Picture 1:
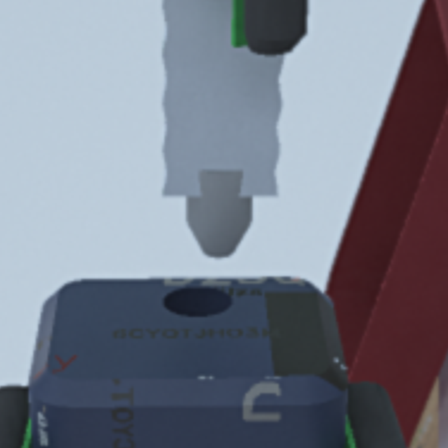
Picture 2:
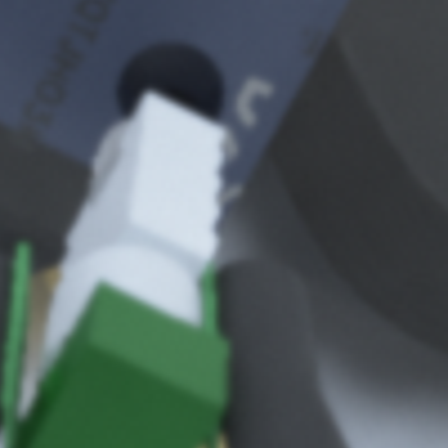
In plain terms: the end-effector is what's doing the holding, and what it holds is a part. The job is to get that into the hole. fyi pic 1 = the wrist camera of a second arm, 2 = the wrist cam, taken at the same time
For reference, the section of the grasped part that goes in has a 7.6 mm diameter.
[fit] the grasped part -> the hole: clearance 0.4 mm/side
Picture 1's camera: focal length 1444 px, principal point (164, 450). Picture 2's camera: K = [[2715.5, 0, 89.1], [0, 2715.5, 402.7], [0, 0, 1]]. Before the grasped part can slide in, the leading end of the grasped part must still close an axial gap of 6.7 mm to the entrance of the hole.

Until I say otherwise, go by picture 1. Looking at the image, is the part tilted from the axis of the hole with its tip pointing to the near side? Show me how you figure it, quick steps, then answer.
Tip at (218, 251)
20 mm back along its center line: (222, 83)
If it were straight, that would be at (219, 81)
The difference has a component of 1.8 px to the near side
At about 2.82 px/mm, that's 1.8 / 2.82 = 0.6 mm
Its tail end leans asin(0.6 / 20) = 2° that way, so its tip points to the far side
Answer: No
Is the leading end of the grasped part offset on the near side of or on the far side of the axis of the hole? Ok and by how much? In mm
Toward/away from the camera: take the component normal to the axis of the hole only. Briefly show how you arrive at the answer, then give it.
Picture 1: tip at (218, 251), hole at (197, 301)
Picture 2: tip at (150, 147), hole at (171, 93)
Let g be the gap along the axis, d the offset away from picture 1's camera, and s the offset to the right in picture 1
s ≈ 2.5 mm
In picture 1 it looks 5.8 mm out along the axis: 0.9 g + 0.43 d = 5.8
In picture 2 it looks -1.5 mm across the axis (right is positive): 0.89 d - 0.46 s = -1.5
Solving: g = 6.6 mm, d = -0.4 mm
Answer: 0.4 mm to the near side
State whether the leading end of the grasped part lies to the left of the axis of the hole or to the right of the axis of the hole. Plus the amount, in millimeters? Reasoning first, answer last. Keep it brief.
Tip at (218, 251), hole at (197, 301)
Gap along the axis ≈ 6.7 mm
Pushed straight in, it lands at (218, 302)
Its miss has a component of 20.7 px right
Scale that way ≈ 8.41 px/mm
Offset = 20.7 / 8.41 = 2.5 mm
Answer: 2.5 mm right
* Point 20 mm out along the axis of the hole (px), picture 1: (196, 139)
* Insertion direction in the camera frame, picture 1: [0.02, 0.85, 0.52]
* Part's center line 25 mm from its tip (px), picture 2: (132, 275)
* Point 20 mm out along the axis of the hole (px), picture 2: (169, 185)
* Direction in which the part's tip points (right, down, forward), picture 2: [0.07, -0.42, 0.90]
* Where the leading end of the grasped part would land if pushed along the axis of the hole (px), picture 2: (151, 118)
